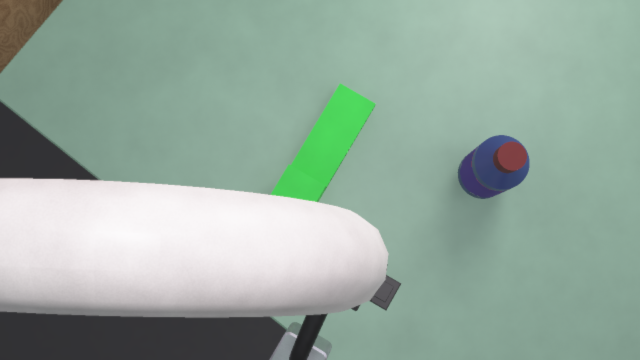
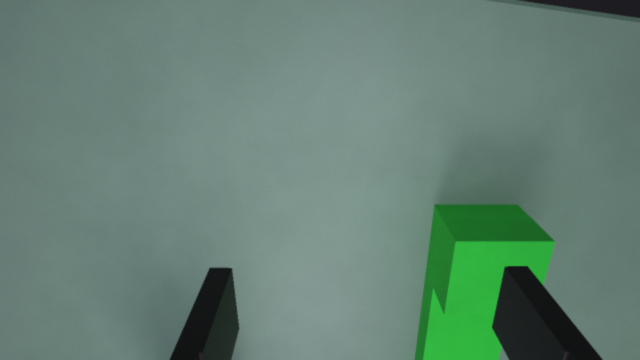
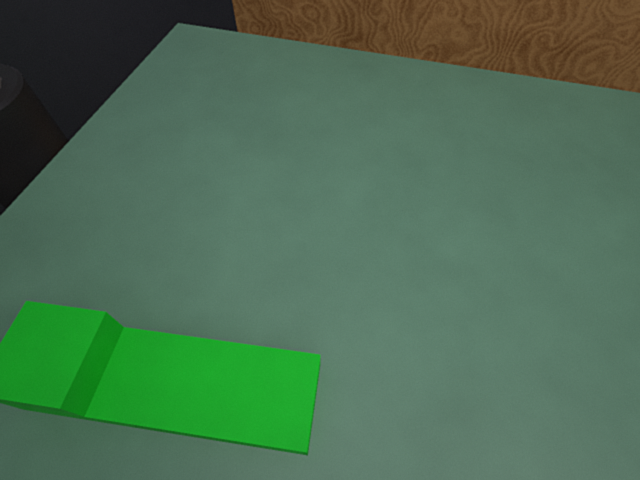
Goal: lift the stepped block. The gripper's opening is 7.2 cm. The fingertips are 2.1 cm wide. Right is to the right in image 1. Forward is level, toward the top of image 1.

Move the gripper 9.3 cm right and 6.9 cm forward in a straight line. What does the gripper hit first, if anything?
Nothing
